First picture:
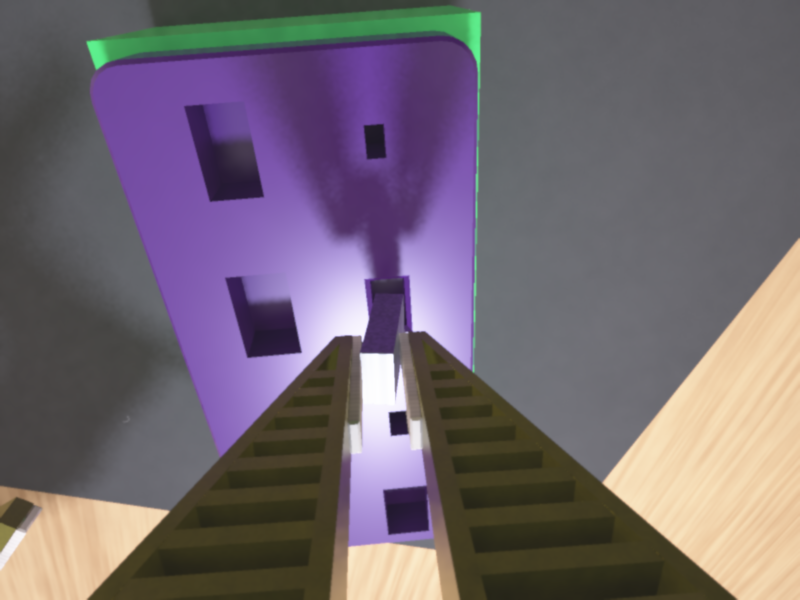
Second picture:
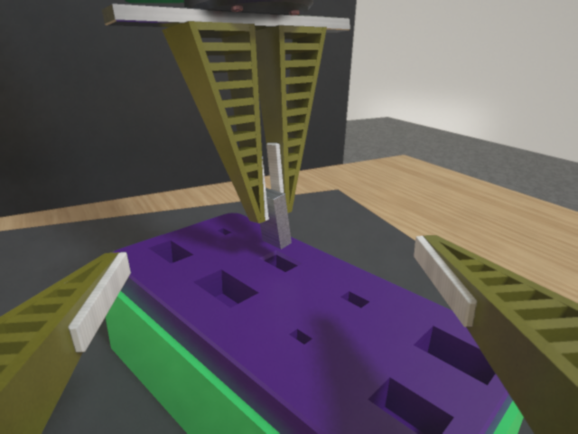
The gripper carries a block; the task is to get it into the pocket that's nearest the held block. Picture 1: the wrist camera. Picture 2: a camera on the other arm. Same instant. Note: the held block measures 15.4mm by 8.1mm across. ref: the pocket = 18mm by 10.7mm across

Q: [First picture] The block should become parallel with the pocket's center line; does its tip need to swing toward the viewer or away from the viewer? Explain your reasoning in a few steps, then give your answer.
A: Tip at (390, 316)
30 mm back along its center line: (377, 379)
If it were straight, that would be at (396, 383)
The difference has a component of 5.4 px toward the viewer
At about 3.12 px/mm, that's 5.4 / 3.12 = 1.7 mm
Its back end leans asin(1.7 / 30) = 3° that way, so its tip points away from the viewer
=> Toward

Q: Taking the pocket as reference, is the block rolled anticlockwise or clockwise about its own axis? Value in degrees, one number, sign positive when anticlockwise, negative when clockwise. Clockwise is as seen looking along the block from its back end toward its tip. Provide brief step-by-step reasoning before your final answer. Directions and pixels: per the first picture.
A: Across its tip, its midline runs from (376, 316) to (404, 316)
Matched to the pocket, that would run from (376, 316) to (403, 316)
So it's rolled about 2° clockwise
=> -2

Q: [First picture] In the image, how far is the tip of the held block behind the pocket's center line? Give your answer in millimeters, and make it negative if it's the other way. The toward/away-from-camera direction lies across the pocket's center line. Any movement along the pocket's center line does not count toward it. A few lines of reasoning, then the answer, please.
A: The first picture: tip at (390, 316), pocket at (389, 306)
The second picture: tip at (276, 241), pocket at (280, 260)
Let g be the gap along the axis, d the offset away from the first picture's camera, and s the offset to the right in the first picture
s ≈ 0.0 mm
In the first picture it looks 3.0 mm out along the axis: 0.54 g + 0.84 d = 3.0
In the second picture it looks 10.5 mm out along the axis: 0.87 g - 0.35 d + 0.36 s = 10.5
Solving: g = 10.7 mm, d = -3.3 mm
=> -3.3
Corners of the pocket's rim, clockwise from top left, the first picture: (369, 283), (404, 280), (407, 327), (375, 330)
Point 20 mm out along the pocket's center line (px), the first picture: (392, 343)
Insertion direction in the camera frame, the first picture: [-0.07, -0.52, 0.85]
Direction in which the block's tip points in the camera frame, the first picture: [0.09, -0.48, 0.87]
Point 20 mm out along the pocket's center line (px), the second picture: (281, 228)
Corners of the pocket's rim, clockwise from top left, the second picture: (263, 258), (276, 252), (298, 263), (285, 270)
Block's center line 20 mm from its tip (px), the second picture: (272, 210)
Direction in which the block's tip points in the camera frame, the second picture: [0.12, 0.88, 0.46]
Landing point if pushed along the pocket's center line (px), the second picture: (276, 258)
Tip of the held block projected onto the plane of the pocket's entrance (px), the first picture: (388, 297)
